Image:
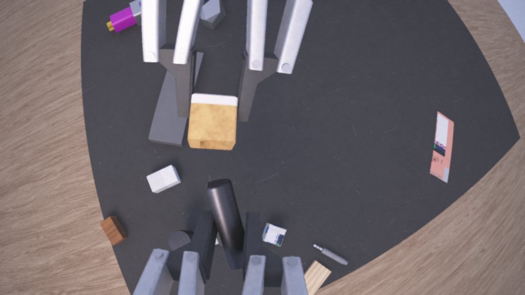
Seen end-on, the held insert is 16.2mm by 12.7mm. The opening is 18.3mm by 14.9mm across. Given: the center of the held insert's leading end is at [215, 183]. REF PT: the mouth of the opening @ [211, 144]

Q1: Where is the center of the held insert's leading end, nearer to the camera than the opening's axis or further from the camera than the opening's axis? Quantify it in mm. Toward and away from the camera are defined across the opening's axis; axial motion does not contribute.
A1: Can't tell exactly from this view: probably between 13.0 mm nearer and 1.0 mm nearer. I'd look again from closer, or from another side.
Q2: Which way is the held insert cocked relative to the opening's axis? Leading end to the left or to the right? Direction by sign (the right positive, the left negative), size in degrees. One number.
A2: -17
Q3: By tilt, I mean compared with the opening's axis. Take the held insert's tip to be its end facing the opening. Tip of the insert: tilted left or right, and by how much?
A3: Left by 17°
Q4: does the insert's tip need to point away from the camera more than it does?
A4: yes
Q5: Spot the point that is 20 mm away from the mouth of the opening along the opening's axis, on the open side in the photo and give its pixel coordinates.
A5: [209, 182]
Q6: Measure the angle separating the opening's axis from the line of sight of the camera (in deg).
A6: 79°
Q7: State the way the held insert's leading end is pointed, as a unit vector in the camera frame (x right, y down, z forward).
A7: [-0.22, -0.97, -0.12]
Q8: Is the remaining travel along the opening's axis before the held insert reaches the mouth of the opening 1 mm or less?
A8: No
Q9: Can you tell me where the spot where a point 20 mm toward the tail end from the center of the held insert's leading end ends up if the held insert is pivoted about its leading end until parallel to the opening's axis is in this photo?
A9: [213, 223]
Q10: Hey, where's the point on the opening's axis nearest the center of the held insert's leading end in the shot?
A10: [209, 183]
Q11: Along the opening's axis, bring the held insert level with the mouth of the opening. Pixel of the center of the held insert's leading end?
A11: [216, 143]
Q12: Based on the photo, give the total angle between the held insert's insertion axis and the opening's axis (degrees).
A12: 23°
